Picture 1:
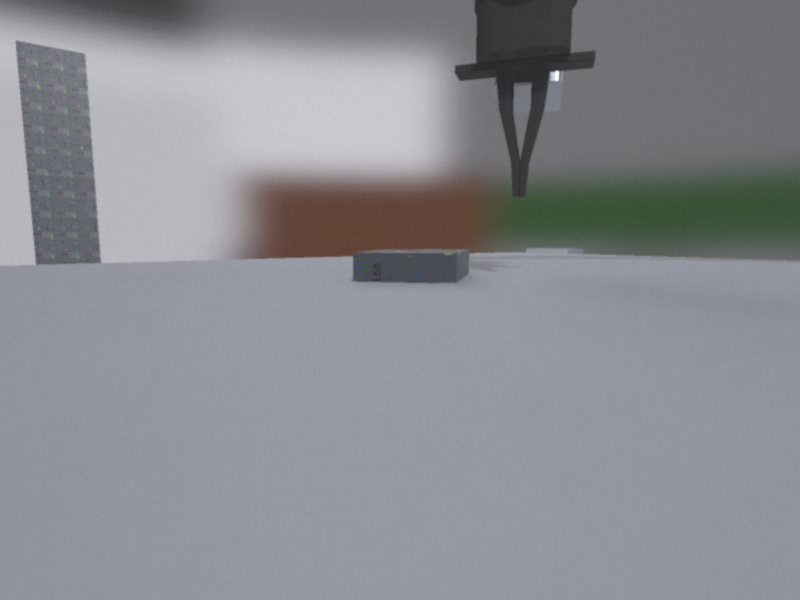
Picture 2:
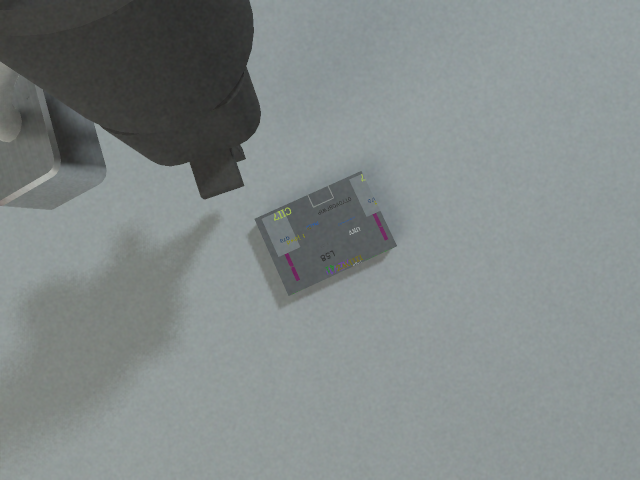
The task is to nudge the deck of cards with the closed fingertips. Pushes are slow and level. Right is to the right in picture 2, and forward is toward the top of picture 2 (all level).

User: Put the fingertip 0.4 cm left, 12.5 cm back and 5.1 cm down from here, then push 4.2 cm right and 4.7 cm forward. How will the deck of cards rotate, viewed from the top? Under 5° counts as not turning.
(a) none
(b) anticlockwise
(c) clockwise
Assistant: a
